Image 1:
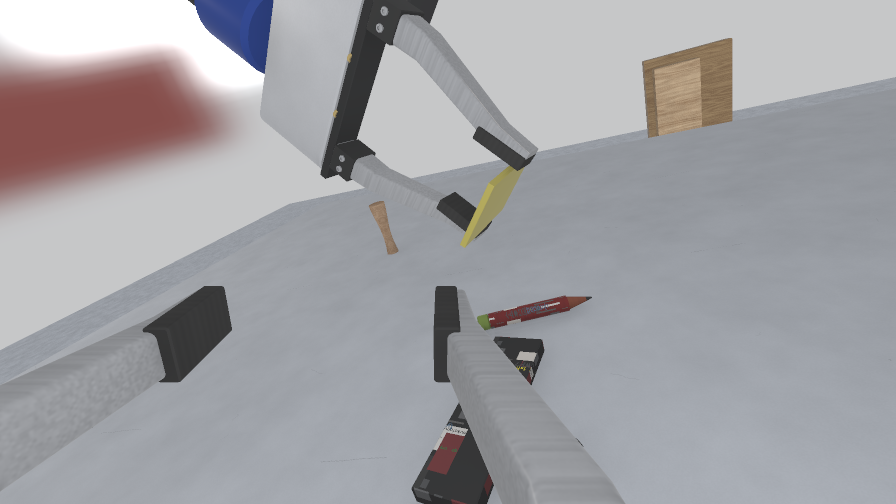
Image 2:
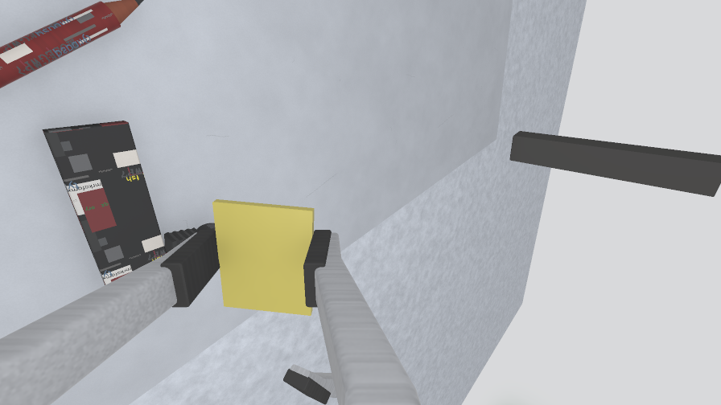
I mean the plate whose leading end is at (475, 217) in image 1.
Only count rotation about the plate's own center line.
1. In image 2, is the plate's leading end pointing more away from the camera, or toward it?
Away
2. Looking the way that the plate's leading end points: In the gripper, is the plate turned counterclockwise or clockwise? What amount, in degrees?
Clockwise, 4°
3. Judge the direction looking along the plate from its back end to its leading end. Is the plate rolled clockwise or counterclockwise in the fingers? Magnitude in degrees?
Clockwise, 4°
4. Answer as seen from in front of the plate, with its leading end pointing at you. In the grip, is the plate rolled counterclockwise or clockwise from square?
Counterclockwise
